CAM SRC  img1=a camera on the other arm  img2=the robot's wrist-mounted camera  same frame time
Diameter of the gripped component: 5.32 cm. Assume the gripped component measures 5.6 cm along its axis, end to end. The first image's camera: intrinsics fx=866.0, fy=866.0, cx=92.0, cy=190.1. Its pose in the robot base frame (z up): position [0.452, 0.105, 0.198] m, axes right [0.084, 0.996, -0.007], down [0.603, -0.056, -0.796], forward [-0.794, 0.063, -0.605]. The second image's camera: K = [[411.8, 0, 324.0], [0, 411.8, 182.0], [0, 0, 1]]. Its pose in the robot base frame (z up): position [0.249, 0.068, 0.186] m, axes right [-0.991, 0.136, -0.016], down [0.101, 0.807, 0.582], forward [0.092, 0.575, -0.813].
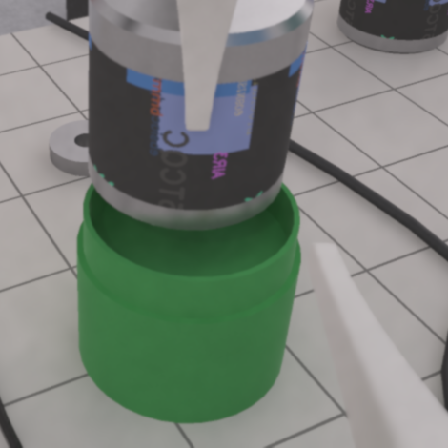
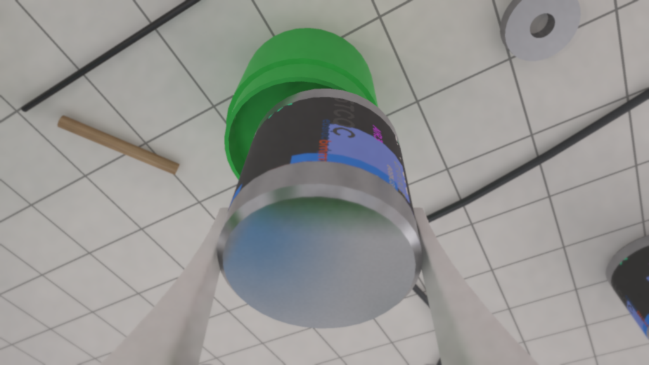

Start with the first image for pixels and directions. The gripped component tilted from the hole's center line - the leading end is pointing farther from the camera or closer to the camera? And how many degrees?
1° farther
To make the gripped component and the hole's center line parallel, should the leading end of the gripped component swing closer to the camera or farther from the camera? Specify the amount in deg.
1° closer
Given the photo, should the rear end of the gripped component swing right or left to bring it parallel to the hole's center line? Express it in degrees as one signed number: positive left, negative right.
1
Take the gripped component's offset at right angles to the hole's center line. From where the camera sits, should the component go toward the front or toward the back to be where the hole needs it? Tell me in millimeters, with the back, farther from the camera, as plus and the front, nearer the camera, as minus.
-9.1 mm
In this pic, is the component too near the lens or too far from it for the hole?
Too far
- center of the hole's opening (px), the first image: (190, 207)
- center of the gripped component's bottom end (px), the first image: (184, 171)
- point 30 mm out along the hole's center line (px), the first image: (197, 113)
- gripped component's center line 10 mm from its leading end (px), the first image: (186, 142)
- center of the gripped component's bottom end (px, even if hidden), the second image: (326, 154)
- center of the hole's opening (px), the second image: (302, 151)
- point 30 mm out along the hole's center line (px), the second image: (296, 200)
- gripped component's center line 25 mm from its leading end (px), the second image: (323, 197)
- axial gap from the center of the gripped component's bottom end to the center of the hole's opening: 5.1 mm
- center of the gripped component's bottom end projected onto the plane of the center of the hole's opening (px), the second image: (326, 147)
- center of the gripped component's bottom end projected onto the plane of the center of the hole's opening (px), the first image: (183, 186)
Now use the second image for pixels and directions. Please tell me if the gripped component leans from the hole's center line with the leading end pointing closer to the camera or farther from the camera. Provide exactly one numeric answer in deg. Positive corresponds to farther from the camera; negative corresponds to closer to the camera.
-1
